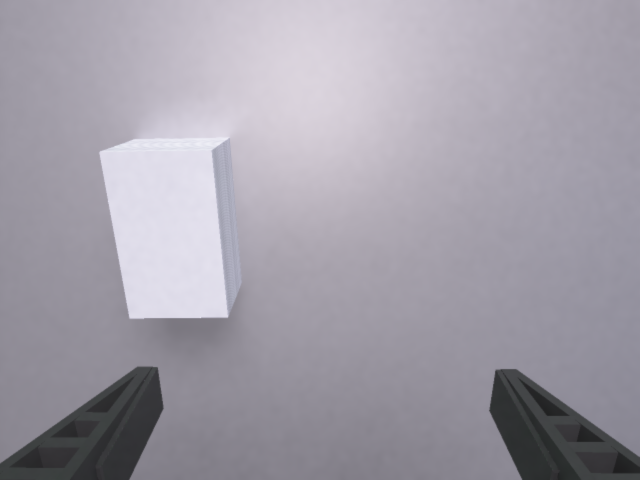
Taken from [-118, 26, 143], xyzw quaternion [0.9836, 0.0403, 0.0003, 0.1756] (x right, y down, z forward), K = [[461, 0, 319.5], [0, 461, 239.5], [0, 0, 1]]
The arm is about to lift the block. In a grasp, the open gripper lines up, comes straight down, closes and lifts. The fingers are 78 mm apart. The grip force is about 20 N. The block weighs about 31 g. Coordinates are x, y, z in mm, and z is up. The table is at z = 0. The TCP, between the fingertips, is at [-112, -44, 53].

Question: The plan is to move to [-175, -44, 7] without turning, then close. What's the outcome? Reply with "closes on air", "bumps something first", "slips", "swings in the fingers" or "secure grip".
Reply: secure grip

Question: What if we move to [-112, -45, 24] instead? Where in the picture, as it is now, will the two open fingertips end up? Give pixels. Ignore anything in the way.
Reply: [194, 325] and [458, 326]

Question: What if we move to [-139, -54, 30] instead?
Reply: [97, 354] and [365, 356]

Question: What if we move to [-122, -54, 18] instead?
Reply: [168, 339] and [416, 340]

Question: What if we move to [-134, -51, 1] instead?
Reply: [150, 301] and [376, 302]

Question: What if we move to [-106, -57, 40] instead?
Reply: [203, 394] and [489, 396]

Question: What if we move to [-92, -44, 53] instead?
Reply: [248, 394] and [578, 396]

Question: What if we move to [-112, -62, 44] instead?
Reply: [176, 420] and [468, 423]
